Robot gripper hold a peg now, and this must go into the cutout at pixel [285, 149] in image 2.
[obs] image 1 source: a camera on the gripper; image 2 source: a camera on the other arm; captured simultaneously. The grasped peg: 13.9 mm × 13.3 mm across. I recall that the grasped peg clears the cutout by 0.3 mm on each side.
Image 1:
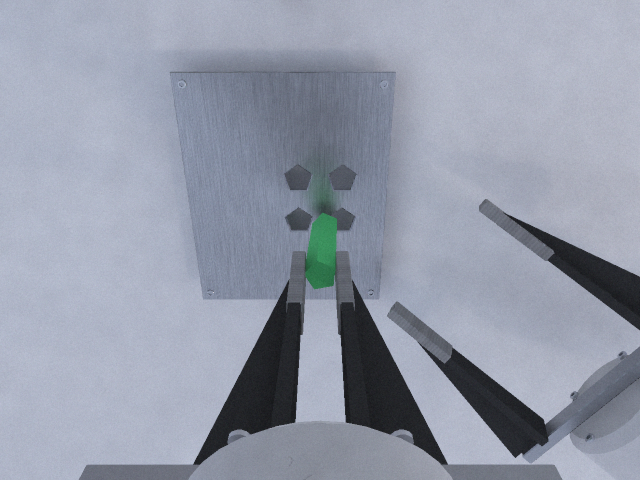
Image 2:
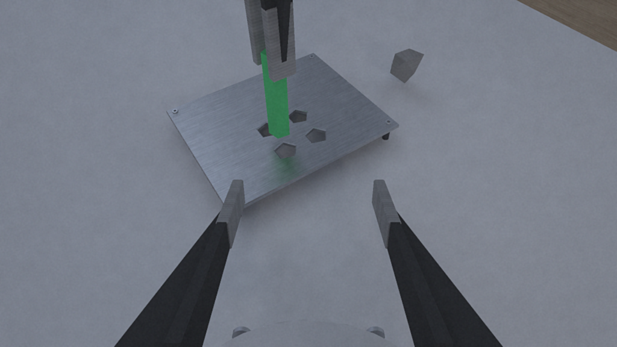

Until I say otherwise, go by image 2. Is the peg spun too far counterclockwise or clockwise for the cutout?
Counterclockwise

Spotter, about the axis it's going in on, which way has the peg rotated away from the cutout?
Counterclockwise

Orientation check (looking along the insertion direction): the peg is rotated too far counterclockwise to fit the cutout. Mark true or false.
True

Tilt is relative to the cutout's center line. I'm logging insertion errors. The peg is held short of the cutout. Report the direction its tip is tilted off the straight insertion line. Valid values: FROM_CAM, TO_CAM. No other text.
TO_CAM

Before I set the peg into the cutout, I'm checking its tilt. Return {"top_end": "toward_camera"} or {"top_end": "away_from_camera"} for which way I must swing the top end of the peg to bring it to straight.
{"top_end": "toward_camera"}

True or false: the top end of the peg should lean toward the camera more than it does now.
True

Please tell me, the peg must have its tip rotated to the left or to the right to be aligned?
To the right.

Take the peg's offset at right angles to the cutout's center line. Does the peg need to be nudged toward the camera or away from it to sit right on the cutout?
Toward it

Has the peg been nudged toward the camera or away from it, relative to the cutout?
Away from it

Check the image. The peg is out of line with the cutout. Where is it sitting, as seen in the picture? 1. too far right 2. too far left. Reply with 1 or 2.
2
